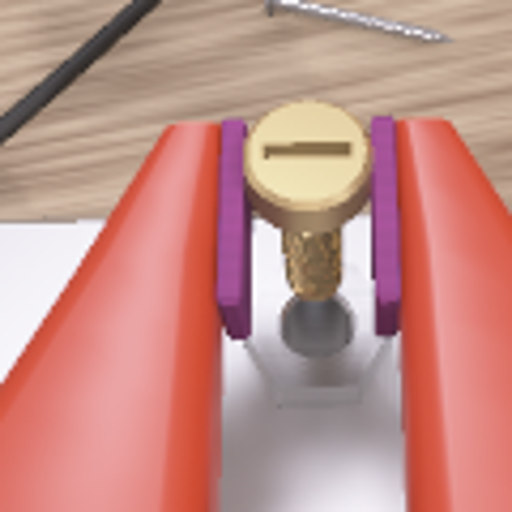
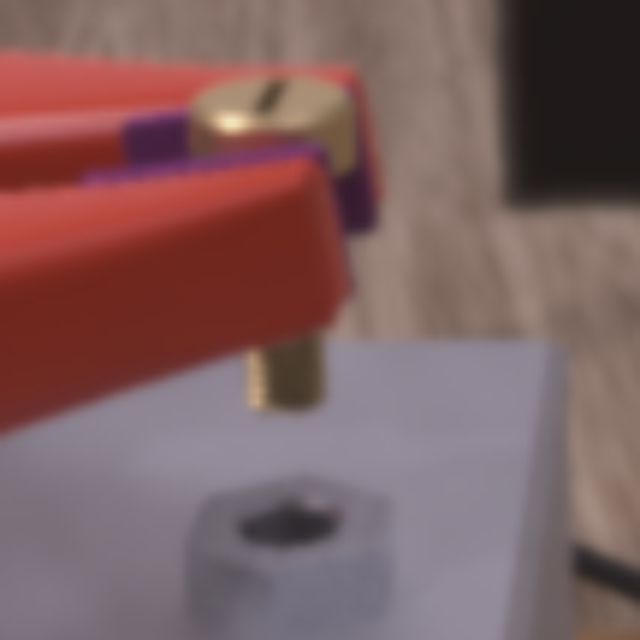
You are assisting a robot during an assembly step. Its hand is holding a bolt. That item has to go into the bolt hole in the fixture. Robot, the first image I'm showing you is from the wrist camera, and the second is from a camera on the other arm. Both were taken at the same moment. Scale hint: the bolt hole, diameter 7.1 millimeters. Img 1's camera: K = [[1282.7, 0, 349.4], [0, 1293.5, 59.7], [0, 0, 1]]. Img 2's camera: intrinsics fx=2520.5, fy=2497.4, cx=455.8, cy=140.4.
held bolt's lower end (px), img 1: (314, 276)
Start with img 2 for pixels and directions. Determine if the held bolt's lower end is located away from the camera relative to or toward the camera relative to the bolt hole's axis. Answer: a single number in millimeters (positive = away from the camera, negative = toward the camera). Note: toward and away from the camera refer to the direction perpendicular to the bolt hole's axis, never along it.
0
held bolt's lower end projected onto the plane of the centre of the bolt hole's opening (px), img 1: (317, 319)
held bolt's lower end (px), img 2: (287, 399)
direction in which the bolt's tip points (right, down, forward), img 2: [0.03, 0.95, 0.31]
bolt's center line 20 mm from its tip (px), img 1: (308, 168)
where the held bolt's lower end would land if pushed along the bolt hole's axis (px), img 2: (294, 521)
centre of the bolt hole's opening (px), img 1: (317, 322)
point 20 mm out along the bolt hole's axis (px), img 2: (274, 267)
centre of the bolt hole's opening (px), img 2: (289, 521)
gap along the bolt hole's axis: 10 mm
